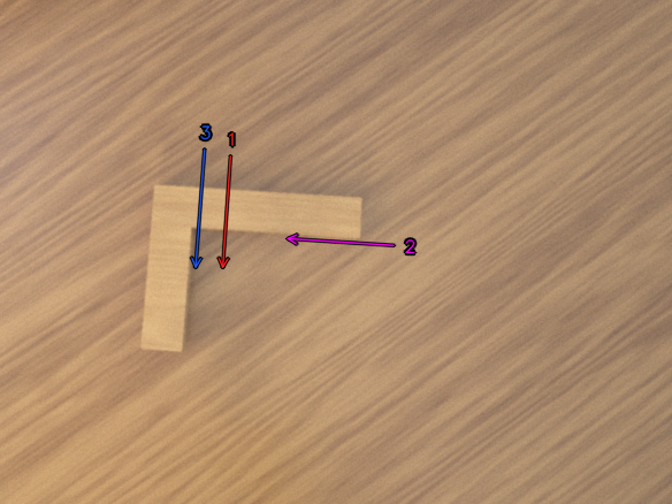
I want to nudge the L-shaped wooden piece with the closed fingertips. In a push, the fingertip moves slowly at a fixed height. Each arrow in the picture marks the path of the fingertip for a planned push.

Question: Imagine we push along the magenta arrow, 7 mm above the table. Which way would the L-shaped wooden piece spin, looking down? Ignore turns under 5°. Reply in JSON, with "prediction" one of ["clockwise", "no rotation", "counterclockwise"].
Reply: {"prediction": "no rotation"}
